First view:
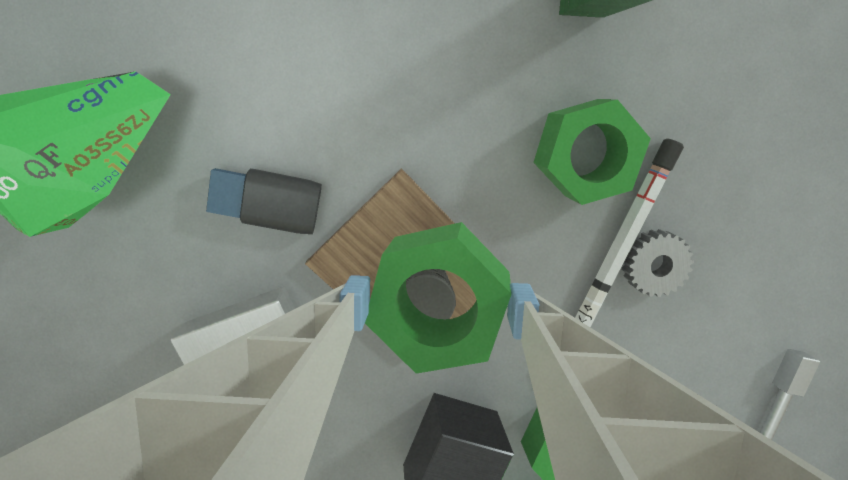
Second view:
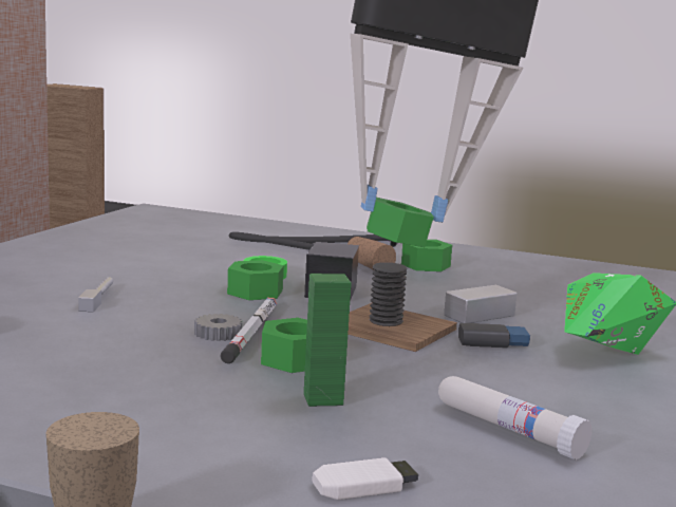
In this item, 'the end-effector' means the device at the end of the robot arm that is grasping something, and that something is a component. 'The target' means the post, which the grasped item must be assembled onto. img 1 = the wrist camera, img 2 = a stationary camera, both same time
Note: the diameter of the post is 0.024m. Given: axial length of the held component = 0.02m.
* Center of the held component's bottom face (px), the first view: (442, 284)
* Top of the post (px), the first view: (425, 304)
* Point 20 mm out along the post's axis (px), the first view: (431, 326)
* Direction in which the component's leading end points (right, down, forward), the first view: [0.13, -0.26, 0.96]
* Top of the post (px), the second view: (389, 266)
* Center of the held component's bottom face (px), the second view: (395, 236)
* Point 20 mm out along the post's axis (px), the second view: (392, 237)
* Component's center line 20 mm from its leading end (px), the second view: (403, 207)
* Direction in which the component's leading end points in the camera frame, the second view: [-0.27, 0.95, 0.18]
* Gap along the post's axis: 24.1 mm
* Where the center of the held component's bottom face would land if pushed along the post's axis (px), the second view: (392, 272)
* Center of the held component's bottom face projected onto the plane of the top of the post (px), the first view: (434, 262)
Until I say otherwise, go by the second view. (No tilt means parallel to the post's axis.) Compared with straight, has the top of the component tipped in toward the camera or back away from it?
It has tipped 3.5 degrees back away from the camera.
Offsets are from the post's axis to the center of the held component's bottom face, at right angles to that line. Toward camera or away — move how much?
16.8 mm away from the camera.
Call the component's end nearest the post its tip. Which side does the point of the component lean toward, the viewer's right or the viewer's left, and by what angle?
The viewer's left, 12.1°
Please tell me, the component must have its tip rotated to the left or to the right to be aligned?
To the right.
